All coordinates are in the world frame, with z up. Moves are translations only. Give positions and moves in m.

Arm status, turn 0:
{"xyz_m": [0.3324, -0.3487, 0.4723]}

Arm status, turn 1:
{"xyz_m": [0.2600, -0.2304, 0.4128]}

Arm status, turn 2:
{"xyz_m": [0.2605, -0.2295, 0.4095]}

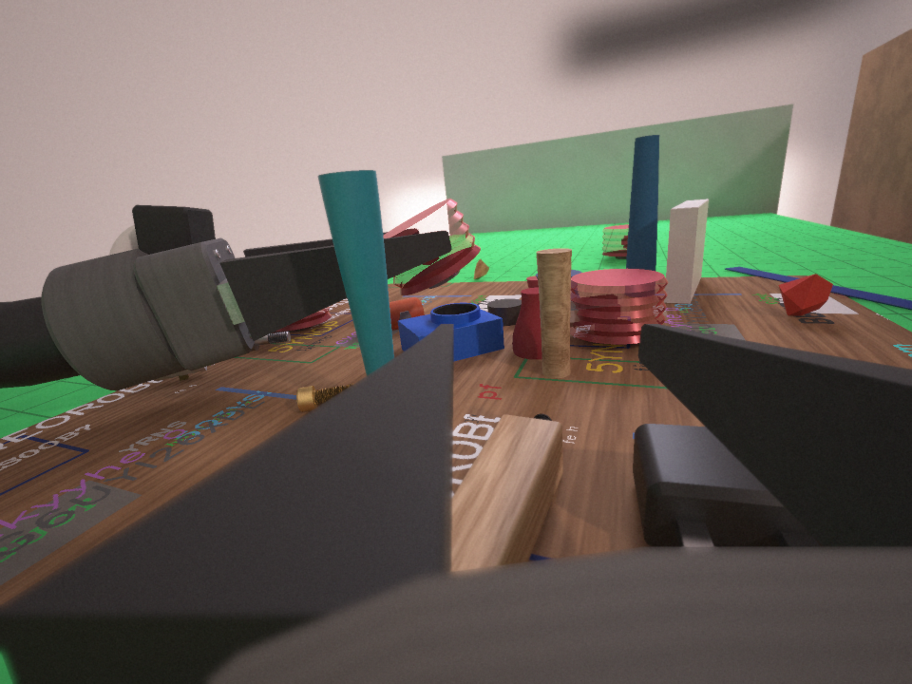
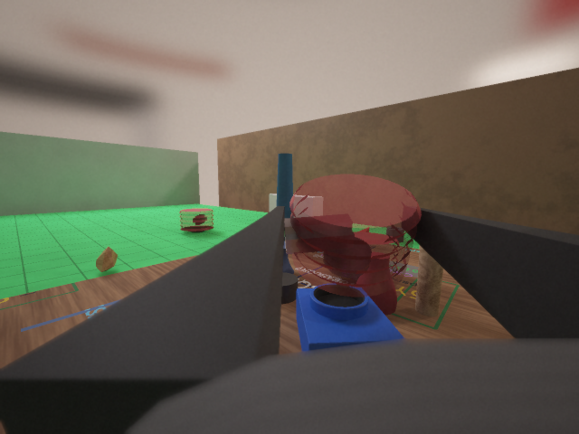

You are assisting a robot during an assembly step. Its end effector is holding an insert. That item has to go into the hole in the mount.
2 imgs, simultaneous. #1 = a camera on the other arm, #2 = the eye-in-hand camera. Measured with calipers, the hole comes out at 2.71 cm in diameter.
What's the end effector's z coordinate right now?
0.4095 m
